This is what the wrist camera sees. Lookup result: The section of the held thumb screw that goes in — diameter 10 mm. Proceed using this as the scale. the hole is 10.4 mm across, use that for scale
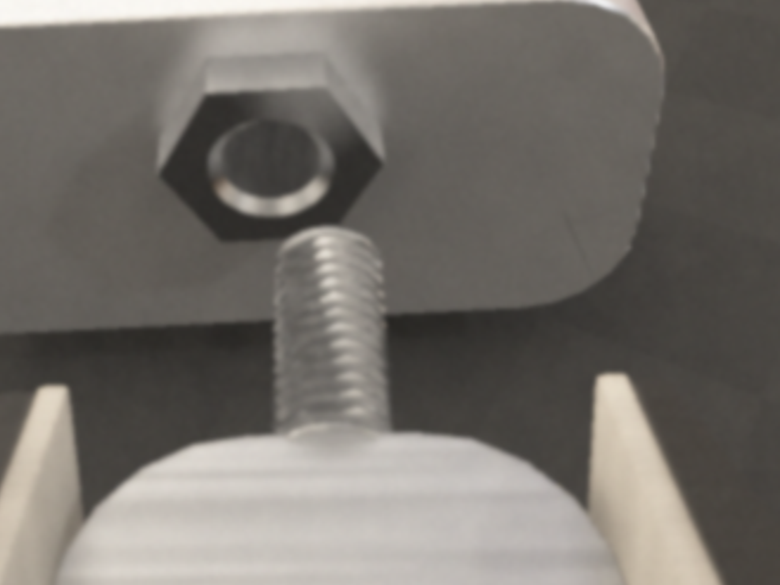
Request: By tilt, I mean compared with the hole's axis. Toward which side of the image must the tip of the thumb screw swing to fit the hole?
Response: Left

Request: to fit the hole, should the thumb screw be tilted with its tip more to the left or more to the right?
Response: left

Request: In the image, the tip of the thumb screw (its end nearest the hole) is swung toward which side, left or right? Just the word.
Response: right

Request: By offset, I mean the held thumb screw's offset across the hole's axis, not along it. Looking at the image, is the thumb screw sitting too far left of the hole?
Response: No

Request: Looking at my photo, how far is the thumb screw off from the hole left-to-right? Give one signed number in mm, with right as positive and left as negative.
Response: +5 mm

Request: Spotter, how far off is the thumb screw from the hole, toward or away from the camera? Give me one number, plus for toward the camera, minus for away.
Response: -1 mm

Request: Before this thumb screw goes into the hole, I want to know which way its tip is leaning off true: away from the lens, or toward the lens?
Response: Toward the lens

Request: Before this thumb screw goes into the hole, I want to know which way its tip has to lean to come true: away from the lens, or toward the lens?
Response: Away from the lens

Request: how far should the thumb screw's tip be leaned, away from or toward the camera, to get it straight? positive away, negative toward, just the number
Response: +5°
